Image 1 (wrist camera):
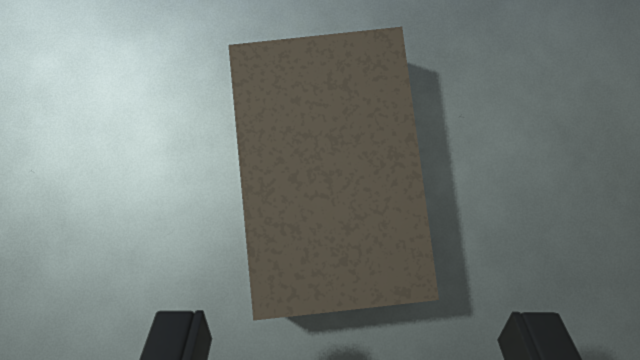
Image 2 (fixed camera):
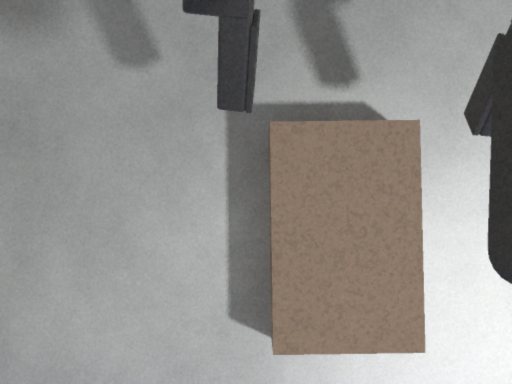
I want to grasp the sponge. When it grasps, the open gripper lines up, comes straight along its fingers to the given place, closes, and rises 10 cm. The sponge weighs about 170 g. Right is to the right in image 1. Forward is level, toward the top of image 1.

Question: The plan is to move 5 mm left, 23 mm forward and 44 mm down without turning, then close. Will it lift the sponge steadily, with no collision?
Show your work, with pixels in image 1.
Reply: Open fingertips: (228, 234) and (437, 235)
Their height above the table: 21 mm
Way in: clear.
The fingers overlap it by 19 mm from their tips.
Width at the pads: 69 mm
Once gripped, the pads press on it about 5° from head-on.
Weight: about 170 g
Center of mass: (329, 172)
The pads can hold that.
Answer: Yes

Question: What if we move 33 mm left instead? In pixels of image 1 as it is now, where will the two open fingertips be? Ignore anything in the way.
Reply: (91, 323) and (385, 325)

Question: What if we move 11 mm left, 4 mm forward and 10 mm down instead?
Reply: (182, 301) and (453, 302)

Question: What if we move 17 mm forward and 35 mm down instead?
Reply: (235, 252) and (458, 253)

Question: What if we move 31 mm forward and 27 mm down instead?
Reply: (231, 212) and (465, 213)
